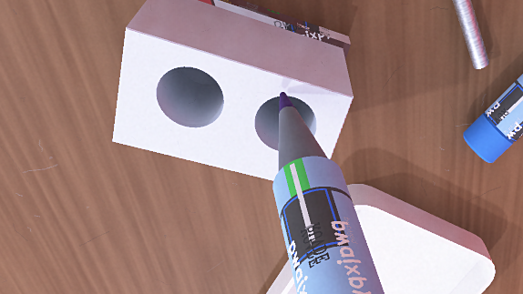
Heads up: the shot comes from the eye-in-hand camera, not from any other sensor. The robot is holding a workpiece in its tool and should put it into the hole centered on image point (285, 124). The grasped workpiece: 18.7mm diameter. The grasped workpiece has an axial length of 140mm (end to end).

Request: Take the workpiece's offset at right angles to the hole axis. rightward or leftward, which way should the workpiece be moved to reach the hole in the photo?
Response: rightward
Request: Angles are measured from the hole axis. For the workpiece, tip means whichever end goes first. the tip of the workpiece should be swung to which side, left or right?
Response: right
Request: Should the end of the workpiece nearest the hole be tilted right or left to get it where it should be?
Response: right
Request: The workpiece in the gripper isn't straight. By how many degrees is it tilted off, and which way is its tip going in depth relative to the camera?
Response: 12°, tip toward the camera
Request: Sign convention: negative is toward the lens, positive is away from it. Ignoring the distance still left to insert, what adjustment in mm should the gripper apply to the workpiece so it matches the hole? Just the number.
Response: 11
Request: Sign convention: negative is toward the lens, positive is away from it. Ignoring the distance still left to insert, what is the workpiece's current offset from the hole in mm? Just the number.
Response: -11
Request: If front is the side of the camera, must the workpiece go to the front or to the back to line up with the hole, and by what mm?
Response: To the back, 11 mm.
